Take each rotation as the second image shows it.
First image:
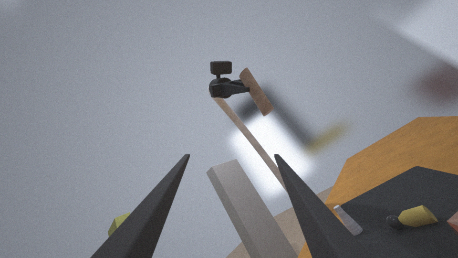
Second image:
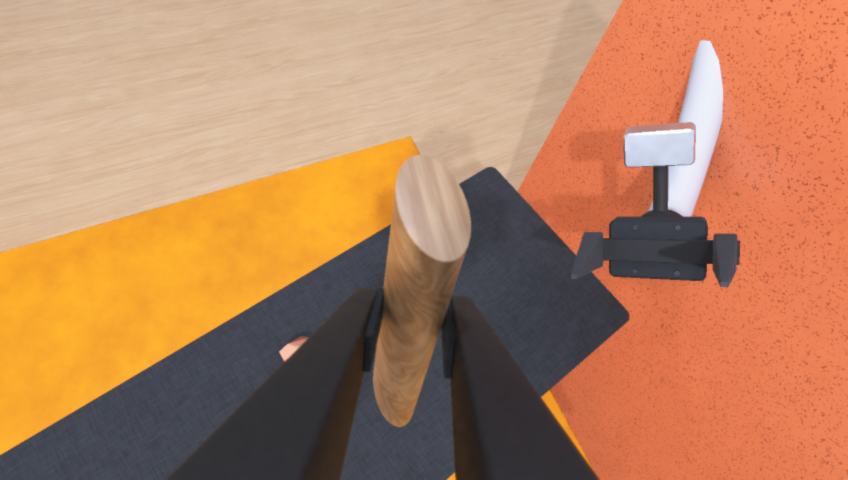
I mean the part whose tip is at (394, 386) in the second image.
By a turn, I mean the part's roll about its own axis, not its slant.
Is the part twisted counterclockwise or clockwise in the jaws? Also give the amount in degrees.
15° counterclockwise
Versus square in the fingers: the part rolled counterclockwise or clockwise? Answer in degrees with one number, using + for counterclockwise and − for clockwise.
15
